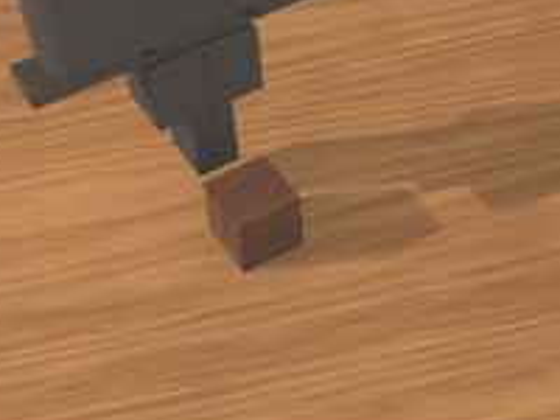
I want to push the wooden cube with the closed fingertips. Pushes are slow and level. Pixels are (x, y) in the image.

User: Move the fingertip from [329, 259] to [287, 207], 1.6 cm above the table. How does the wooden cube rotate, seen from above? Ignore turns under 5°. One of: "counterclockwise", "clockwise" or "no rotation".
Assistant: counterclockwise

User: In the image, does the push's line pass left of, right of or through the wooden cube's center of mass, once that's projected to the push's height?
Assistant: Right of it

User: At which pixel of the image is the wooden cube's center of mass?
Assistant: [253, 213]

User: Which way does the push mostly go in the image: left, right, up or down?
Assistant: up
